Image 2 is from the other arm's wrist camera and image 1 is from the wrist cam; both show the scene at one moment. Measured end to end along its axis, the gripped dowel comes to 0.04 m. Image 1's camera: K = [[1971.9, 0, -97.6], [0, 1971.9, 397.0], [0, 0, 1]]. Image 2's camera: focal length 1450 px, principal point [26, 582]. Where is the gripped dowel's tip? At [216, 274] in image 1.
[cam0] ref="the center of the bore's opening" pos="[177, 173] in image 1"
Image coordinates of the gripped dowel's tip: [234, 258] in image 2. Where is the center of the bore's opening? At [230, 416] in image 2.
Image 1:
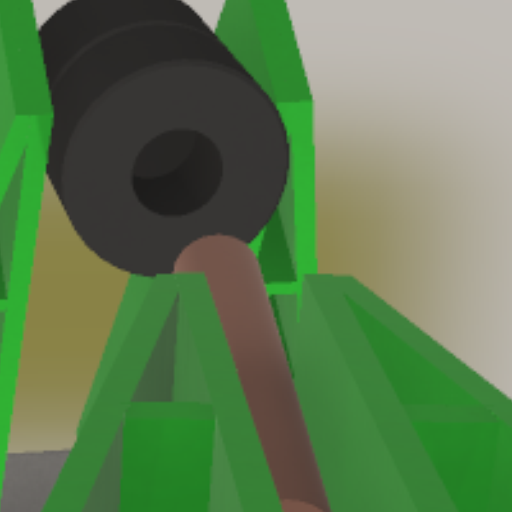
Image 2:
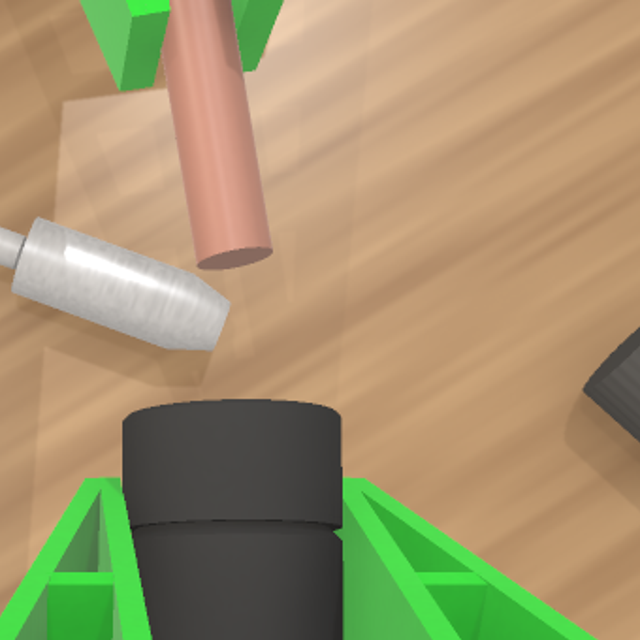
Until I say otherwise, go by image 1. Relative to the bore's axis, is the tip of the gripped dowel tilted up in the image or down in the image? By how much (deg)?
0°
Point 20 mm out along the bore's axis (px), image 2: [229, 197]
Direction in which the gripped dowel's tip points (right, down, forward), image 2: [0.16, 0.99, -0.04]
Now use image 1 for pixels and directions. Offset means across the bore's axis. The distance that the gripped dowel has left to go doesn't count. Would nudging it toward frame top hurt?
No
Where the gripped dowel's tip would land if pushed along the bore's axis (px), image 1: [175, 210]
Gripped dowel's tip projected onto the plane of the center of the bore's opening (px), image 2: [235, 410]
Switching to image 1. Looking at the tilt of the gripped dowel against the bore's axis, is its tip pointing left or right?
Right
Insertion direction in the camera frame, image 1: [-0.12, -0.46, 0.88]
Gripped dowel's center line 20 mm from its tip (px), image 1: [245, 392]
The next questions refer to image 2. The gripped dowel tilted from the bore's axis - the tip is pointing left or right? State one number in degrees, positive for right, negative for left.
9
